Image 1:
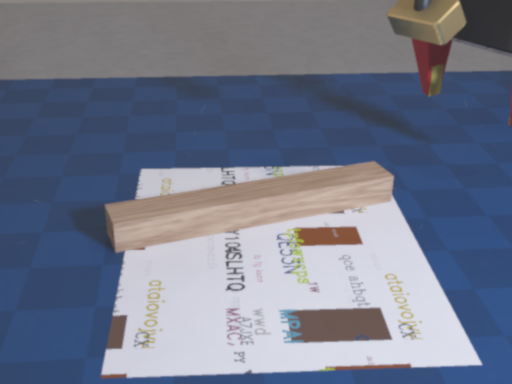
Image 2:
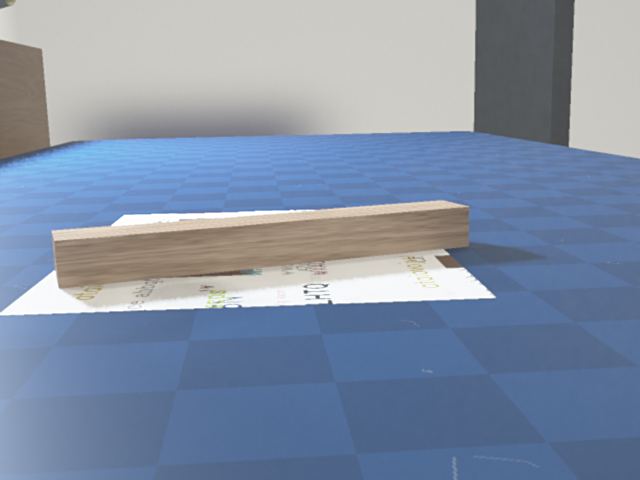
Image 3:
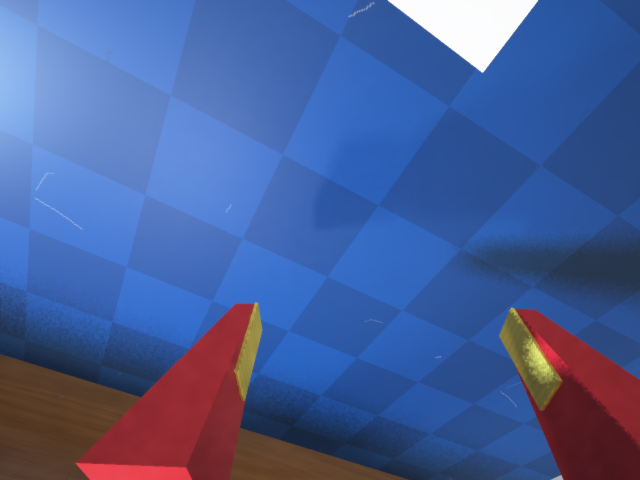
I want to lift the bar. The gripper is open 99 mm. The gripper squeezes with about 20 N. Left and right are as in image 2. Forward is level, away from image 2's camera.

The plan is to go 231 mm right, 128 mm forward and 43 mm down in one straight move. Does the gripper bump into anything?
No.
